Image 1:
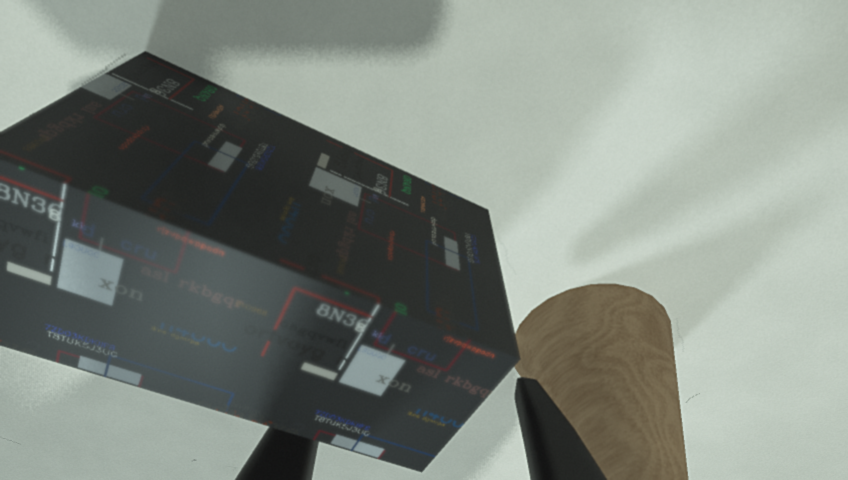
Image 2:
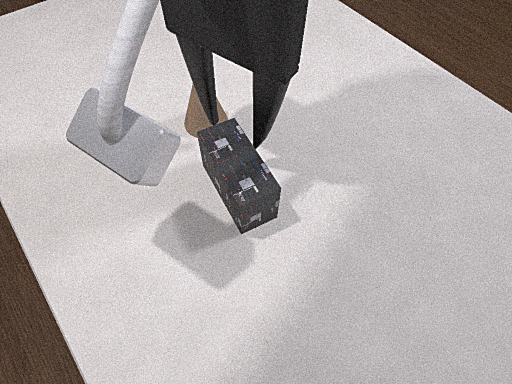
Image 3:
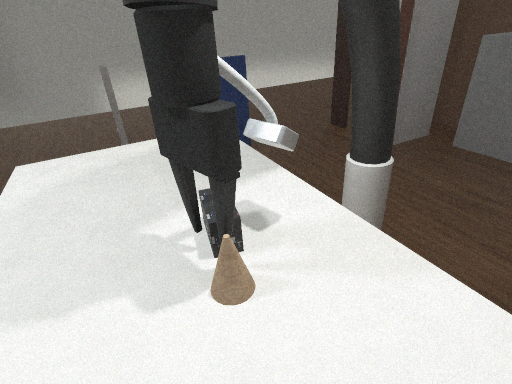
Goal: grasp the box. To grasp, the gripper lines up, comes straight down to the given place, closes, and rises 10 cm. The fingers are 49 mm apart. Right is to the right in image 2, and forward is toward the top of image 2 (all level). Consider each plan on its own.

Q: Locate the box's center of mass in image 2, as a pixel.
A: [237, 175]

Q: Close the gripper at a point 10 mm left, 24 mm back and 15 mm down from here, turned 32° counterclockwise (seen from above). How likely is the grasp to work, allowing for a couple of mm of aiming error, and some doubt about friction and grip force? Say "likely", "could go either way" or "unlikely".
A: unlikely

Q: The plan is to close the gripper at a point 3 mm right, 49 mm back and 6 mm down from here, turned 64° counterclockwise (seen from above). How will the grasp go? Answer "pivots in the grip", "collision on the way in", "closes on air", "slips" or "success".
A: success

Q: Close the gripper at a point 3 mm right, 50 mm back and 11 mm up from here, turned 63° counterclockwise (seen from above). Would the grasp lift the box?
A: Yes

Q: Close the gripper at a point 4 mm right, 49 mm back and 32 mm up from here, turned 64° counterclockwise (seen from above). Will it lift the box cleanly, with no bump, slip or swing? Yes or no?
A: No

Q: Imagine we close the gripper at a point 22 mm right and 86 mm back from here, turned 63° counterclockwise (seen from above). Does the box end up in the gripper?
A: Yes

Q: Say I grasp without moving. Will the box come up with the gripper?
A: No.

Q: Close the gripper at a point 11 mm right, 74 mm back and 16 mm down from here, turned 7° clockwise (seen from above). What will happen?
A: A finger hits the box on the way in.

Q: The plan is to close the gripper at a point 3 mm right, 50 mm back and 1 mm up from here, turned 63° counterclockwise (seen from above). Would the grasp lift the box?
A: Yes

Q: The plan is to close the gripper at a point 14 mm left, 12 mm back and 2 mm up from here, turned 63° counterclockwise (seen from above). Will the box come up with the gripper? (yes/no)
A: yes
